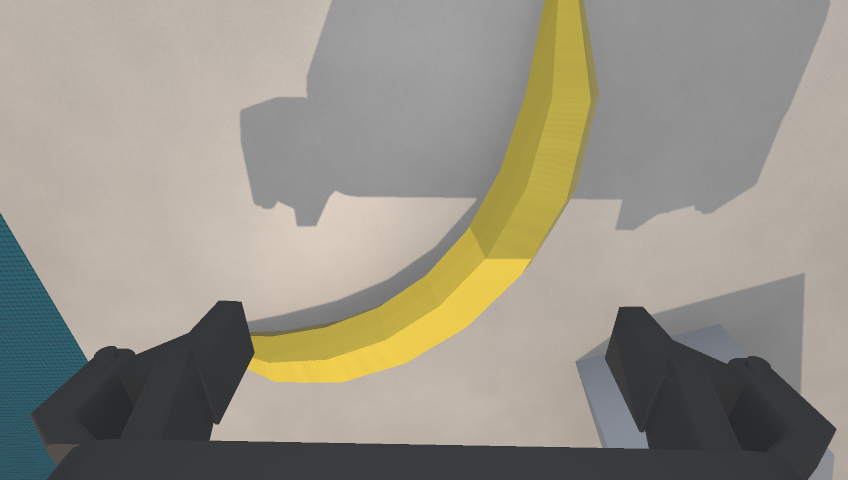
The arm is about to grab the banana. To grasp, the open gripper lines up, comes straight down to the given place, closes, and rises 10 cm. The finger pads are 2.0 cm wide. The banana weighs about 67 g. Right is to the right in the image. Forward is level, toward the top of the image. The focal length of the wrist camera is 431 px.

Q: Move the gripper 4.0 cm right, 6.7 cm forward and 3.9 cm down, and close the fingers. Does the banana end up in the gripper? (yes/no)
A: yes
